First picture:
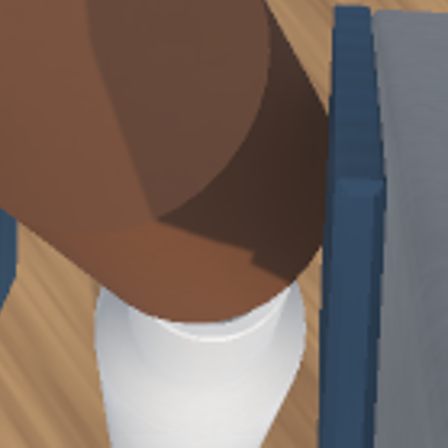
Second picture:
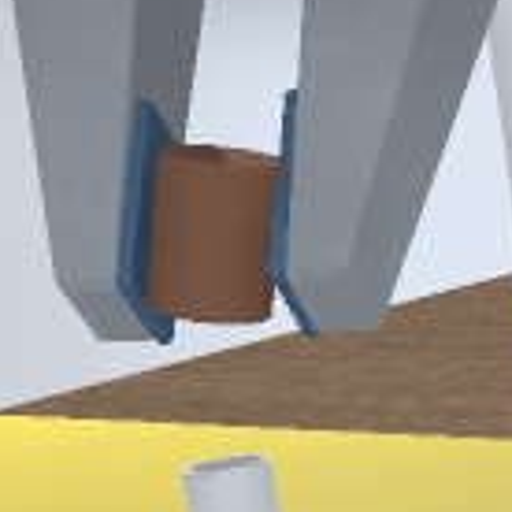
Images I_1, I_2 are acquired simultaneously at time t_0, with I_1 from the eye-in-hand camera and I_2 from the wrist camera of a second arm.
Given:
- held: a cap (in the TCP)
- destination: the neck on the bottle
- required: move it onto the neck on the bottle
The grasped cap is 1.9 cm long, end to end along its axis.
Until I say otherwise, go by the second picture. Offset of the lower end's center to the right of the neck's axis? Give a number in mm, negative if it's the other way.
1
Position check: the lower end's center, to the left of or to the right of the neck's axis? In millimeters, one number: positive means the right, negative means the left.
1
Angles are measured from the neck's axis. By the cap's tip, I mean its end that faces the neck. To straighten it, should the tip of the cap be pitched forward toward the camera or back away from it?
The tip should be pitched forward toward the camera.
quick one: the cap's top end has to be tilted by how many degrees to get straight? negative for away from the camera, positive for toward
-5°
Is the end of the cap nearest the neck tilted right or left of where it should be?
left
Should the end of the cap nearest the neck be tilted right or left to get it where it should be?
right
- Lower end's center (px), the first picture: (204, 177)
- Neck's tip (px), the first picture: (212, 249)
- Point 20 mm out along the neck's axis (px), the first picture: (225, 168)
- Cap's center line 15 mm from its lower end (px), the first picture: (130, 91)
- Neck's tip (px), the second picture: (226, 464)
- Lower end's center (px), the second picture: (209, 311)
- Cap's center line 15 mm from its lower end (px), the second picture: (220, 191)
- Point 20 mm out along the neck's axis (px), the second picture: (198, 307)
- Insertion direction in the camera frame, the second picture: [0.15, 0.97, 0.21]
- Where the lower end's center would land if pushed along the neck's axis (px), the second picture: (235, 462)
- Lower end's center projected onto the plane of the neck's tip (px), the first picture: (195, 254)
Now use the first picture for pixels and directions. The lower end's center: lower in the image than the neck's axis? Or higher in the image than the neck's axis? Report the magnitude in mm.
0 mm
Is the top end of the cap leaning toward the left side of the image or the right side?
Left side
